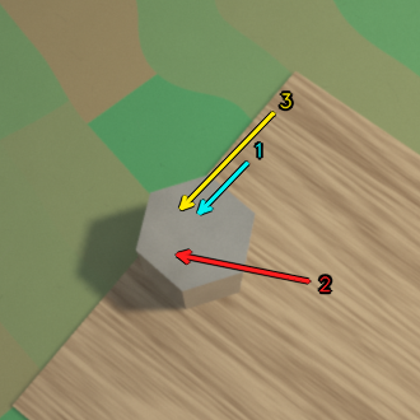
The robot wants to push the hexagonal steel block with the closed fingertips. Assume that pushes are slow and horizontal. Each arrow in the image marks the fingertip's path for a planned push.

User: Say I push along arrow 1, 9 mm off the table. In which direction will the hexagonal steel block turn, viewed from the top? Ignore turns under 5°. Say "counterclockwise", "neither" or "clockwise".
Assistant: counterclockwise
